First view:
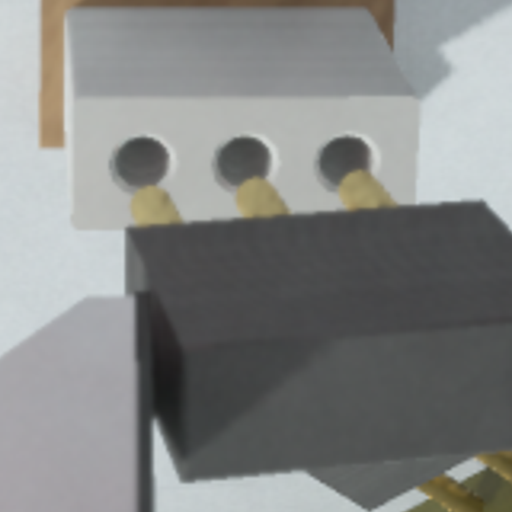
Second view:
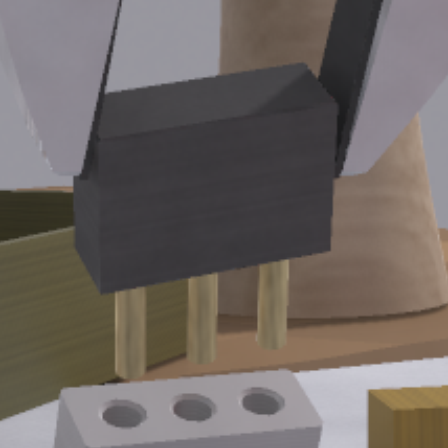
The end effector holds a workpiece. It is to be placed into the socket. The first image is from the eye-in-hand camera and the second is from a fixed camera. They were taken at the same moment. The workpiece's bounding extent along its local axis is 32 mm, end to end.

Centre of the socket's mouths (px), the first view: [245, 164]
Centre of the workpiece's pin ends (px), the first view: [255, 197]
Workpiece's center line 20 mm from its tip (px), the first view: [331, 313]
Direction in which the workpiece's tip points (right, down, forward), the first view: [-0.19, -0.26, 0.95]
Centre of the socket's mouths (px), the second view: [193, 407]
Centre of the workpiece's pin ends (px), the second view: [201, 355]
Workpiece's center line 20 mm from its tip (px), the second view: [204, 199]
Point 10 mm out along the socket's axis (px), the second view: [205, 330]
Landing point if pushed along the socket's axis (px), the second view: [193, 407]
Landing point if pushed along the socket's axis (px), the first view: [245, 163]
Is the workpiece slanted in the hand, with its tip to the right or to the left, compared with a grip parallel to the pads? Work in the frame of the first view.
Left
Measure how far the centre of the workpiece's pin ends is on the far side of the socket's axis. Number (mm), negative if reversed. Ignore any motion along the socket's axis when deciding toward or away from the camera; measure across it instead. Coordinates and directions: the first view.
-0.1
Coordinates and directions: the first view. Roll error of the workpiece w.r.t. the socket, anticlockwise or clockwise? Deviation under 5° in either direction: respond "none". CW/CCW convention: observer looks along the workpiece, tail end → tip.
none
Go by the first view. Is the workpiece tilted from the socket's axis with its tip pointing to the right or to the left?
Left
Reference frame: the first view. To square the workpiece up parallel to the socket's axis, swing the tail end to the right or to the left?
Left
